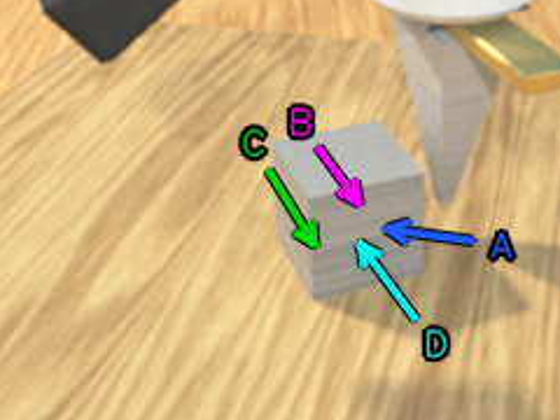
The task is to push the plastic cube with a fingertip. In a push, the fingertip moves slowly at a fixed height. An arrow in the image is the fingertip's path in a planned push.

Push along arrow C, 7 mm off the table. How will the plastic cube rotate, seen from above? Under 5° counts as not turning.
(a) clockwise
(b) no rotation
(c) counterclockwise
c

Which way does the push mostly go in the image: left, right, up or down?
down

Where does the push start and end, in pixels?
From [269, 172] to [314, 244]
